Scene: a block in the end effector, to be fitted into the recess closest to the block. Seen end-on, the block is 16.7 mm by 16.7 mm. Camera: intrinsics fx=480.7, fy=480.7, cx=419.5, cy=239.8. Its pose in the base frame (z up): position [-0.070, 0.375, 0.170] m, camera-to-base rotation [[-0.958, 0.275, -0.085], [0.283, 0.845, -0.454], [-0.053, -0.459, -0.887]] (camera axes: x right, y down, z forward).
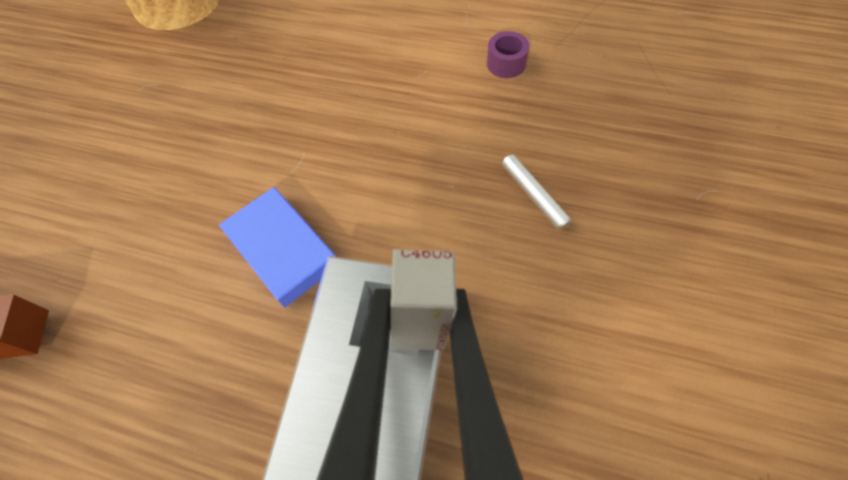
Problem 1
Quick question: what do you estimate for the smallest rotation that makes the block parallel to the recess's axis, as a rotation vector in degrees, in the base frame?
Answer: [-1, 7, 0]
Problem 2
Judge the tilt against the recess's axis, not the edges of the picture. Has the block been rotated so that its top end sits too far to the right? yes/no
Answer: yes
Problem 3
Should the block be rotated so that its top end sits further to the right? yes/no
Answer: no
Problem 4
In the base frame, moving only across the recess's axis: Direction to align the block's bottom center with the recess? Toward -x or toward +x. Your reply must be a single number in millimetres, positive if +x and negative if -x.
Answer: +7.9
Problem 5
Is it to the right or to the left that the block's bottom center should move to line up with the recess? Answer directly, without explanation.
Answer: left
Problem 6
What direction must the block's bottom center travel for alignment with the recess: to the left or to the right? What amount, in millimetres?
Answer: left, 8.0 mm
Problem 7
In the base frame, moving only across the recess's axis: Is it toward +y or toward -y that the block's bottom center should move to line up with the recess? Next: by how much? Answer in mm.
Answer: -y, 5.7 mm
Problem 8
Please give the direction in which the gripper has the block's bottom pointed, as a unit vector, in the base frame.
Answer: [0.12, 0.02, -0.99]
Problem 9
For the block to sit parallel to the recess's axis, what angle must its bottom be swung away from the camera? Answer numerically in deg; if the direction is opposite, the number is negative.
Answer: +1
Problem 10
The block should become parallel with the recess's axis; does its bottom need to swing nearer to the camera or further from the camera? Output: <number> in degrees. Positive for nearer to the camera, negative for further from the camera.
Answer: -1
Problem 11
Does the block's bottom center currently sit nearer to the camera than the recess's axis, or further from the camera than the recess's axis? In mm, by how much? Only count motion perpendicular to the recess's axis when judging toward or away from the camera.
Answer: nearer, 5.6 mm
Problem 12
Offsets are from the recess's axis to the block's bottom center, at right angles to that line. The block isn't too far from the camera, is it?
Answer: No, it isn't.
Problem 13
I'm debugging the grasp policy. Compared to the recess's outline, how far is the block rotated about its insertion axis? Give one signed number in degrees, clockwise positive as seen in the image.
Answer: -10°
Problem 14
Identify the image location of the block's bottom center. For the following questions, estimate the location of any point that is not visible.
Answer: (417, 325)
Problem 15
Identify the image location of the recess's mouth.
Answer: (390, 317)
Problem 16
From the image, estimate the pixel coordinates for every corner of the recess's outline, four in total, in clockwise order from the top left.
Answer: (364, 280), (429, 290), (417, 356), (348, 345)
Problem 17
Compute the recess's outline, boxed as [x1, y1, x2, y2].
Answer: [348, 280, 429, 356]
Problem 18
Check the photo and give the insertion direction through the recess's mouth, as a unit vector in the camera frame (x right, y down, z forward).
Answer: [0.05, 0.46, 0.89]
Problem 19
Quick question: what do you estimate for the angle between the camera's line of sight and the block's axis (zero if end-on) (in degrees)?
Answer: 21°
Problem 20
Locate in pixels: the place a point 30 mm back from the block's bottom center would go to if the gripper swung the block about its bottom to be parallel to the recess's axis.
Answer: (411, 291)
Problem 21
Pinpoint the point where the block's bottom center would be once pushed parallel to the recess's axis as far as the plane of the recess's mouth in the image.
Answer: (417, 326)
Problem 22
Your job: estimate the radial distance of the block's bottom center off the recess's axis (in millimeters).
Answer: 9.7 mm
